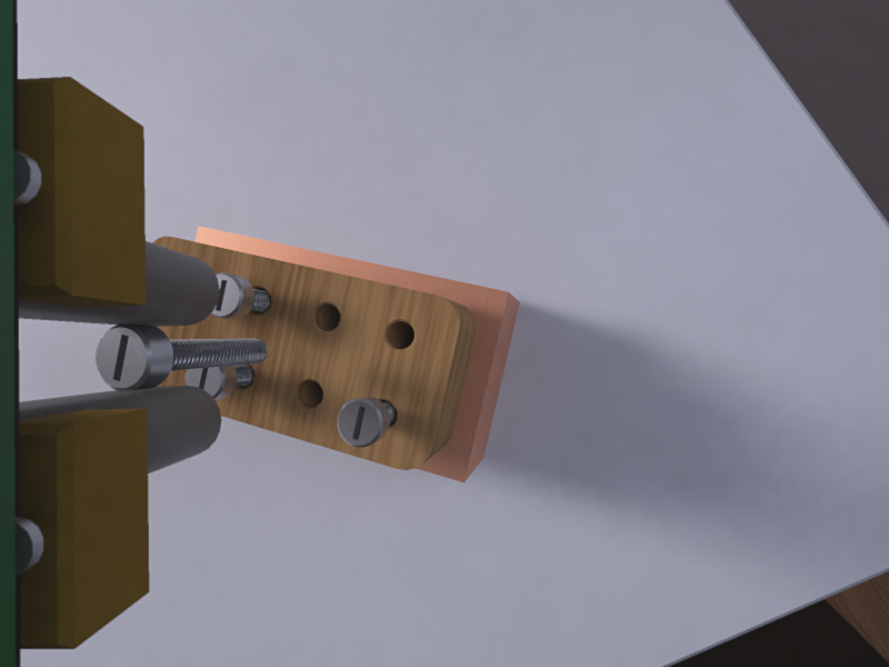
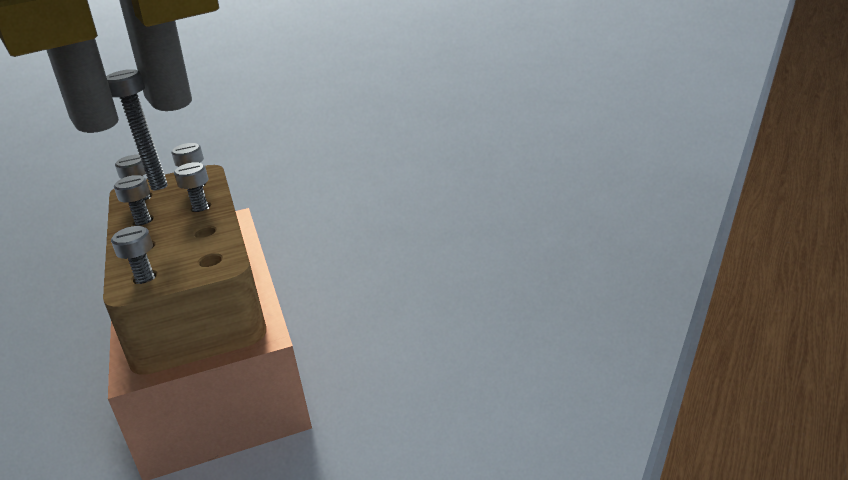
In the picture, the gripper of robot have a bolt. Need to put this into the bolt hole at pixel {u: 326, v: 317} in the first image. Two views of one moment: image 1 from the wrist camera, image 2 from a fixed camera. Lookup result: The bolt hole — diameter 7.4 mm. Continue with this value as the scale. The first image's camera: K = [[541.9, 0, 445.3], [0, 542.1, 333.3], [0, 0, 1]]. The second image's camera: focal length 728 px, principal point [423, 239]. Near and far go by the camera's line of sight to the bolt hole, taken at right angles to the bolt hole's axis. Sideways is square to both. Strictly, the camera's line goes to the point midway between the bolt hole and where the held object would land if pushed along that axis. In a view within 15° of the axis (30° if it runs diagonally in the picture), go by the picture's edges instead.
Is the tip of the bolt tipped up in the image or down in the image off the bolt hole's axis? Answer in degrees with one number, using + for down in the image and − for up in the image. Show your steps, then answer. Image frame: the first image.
Tip at [257, 350]
30 mm back along its center line: [166, 355]
If it were straight, that would be at [167, 352]
The difference has a component of 3.1 px down in the image
At about 5.37 px/mm, that's 3.1 / 5.37 = 0.6 mm
Its tail end leans asin(0.6 / 30) = 1° that way, so its tip points up in the image
Answer: -1
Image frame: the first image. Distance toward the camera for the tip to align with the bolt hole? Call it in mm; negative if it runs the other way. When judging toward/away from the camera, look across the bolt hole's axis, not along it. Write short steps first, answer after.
The first image: tip at [257, 350], bolt hole at [326, 317]
The second image: tip at [159, 187], bolt hole at [204, 231]
Let g be the gap along the axis, d the offset away from the first image's camera, and s the offset downward in the first image
s ≈ 9.2 mm
In the first image it looks 15.2 mm out along the axis: 0.43 g + 0.9 d - 0.07 s = 15.2
In the second image it looks 18.9 mm out along the axis: 0.89 g + 0.45 d - 0.06 s = 18.9
Solving: g = 17.1 mm, d = 9.4 mm
Answer: 9.4
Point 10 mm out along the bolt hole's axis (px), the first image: [309, 315]
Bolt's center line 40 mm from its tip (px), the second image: [121, 76]
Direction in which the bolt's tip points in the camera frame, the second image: [0.11, 0.85, 0.51]
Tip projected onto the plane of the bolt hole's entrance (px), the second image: [172, 229]
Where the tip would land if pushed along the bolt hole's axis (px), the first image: [293, 350]
